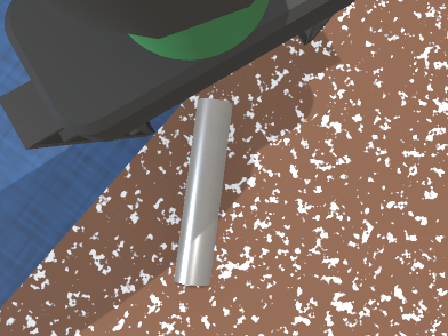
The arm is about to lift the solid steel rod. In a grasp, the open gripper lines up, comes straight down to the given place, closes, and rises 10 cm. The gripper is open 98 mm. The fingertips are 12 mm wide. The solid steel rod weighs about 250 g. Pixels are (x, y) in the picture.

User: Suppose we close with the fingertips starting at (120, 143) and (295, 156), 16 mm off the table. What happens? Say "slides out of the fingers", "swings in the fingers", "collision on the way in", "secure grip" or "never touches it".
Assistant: slides out of the fingers
